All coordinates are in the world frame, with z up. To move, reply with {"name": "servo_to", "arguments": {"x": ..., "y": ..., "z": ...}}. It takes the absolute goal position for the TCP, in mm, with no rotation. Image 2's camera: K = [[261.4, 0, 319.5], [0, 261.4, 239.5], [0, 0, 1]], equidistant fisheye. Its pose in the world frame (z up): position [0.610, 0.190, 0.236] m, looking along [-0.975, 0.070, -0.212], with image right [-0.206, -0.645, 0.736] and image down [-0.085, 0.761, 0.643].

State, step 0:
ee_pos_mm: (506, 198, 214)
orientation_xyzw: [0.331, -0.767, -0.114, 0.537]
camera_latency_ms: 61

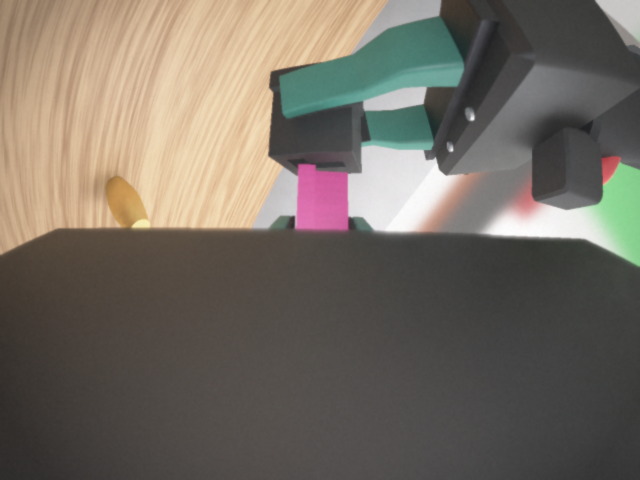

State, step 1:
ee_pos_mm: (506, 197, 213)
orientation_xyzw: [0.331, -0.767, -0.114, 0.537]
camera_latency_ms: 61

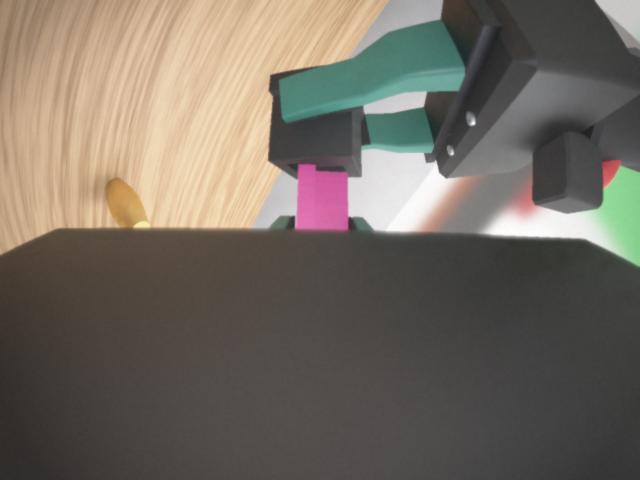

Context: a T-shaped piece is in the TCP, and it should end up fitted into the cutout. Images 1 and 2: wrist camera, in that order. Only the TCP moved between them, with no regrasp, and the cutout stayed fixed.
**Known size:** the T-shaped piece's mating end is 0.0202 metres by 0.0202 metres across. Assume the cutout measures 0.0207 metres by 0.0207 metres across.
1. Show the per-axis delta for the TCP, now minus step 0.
(0, -1, -1)
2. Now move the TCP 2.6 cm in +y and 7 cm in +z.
{"name": "servo_to", "arguments": {"x": 506, "y": 223, "z": 283}}
